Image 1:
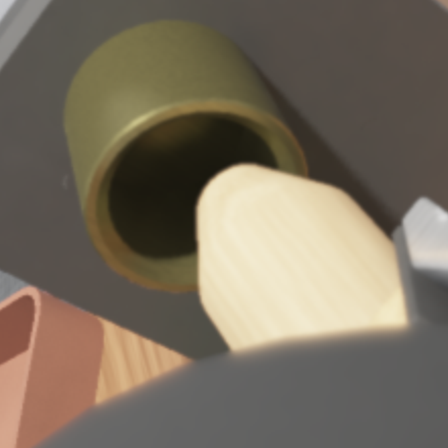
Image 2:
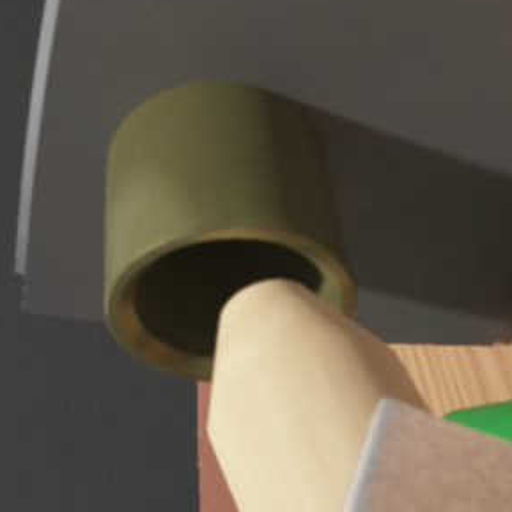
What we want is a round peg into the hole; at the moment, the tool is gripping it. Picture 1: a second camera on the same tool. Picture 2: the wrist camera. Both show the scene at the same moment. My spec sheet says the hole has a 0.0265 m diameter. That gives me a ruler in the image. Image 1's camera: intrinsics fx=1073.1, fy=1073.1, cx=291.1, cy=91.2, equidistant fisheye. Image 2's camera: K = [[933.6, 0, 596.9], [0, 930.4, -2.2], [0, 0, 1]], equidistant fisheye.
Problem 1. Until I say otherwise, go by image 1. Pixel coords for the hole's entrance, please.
x=198, y=202
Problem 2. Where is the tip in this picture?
x=236, y=200
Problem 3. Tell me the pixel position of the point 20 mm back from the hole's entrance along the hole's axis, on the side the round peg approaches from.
x=230, y=283
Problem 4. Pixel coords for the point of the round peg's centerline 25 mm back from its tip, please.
x=319, y=306
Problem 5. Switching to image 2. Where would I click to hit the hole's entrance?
x=232, y=314
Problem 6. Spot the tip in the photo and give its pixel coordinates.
x=266, y=312
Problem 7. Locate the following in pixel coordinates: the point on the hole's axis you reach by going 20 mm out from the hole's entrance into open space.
x=251, y=445
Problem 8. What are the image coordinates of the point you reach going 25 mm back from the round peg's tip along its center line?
x=341, y=472
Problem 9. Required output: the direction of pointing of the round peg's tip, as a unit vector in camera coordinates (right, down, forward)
[-0.54, -0.52, 0.66]
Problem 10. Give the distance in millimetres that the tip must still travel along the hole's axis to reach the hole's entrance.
2 mm
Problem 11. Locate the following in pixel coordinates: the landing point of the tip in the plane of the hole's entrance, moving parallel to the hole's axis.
x=263, y=297
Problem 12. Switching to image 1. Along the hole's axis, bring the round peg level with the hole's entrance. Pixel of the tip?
x=232, y=191
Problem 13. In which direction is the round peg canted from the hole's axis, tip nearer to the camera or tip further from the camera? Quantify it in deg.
Nearer, 7 degrees
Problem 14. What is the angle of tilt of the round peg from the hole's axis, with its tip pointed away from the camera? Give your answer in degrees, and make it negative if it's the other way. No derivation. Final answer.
-7
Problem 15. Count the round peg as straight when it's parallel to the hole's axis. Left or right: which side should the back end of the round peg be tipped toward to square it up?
Left
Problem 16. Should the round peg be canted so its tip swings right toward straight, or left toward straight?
Right
